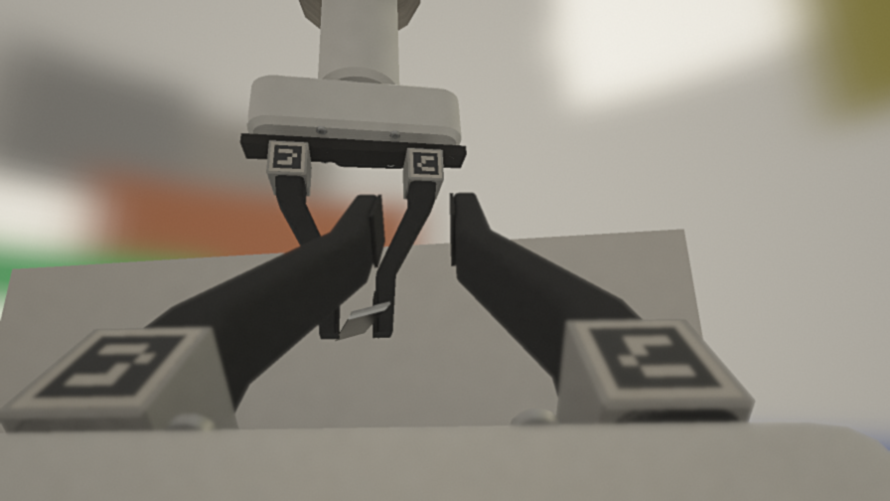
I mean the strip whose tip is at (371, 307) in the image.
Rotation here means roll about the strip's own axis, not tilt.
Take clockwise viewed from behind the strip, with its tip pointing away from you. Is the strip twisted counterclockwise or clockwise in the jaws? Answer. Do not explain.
clockwise
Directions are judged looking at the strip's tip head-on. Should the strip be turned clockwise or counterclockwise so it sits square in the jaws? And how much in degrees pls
16° clockwise
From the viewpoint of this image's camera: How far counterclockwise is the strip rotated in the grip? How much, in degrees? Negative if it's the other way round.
16
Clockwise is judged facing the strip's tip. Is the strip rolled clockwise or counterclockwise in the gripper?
counterclockwise
